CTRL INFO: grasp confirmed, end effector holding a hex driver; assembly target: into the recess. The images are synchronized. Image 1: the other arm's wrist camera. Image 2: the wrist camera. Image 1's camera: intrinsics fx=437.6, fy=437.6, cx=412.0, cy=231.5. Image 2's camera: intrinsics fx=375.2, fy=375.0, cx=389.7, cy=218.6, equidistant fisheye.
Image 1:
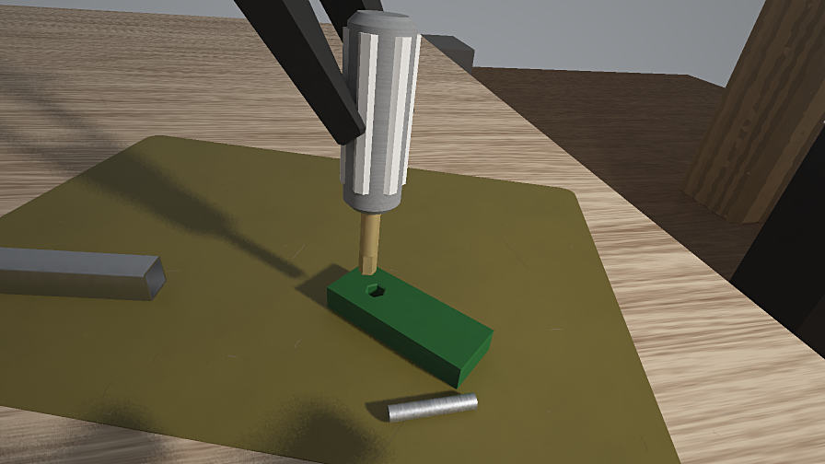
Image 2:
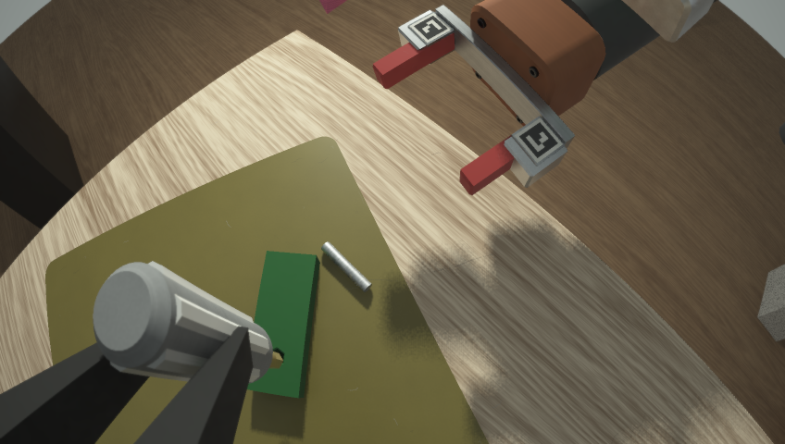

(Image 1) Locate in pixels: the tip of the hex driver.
(367, 271)
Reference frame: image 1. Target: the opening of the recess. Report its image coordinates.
(375, 290)
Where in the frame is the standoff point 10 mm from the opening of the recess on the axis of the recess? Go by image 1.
(376, 272)
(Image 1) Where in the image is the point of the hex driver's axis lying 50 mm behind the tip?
(374, 162)
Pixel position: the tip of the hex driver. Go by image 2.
(275, 361)
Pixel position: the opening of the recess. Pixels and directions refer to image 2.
(275, 357)
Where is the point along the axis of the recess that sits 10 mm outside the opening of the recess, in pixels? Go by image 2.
(269, 355)
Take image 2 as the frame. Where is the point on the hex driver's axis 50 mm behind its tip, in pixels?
(224, 346)
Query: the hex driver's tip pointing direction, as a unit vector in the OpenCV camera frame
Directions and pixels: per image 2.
[0.04, 0.43, 0.90]
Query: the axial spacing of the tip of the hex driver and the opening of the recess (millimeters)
11.6 mm
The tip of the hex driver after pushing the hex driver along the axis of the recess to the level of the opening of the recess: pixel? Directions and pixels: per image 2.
(282, 363)
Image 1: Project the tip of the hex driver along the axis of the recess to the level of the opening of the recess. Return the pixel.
(366, 291)
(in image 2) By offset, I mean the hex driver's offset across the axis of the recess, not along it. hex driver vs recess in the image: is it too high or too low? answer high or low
low
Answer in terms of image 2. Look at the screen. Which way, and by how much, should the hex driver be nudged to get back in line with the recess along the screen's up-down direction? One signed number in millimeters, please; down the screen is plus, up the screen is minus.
-1.7 mm
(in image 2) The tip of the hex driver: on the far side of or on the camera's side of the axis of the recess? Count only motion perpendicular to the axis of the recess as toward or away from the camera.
Camera's side
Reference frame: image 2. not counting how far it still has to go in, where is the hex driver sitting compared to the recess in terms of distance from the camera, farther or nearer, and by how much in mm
nearer, 3.8 mm
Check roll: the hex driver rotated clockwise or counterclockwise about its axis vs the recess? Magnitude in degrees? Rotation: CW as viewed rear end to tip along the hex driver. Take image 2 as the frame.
Clockwise, 21°
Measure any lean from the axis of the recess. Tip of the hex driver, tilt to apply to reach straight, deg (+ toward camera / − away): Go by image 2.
-2°
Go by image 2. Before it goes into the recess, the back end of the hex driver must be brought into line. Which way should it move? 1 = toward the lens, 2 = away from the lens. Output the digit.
1
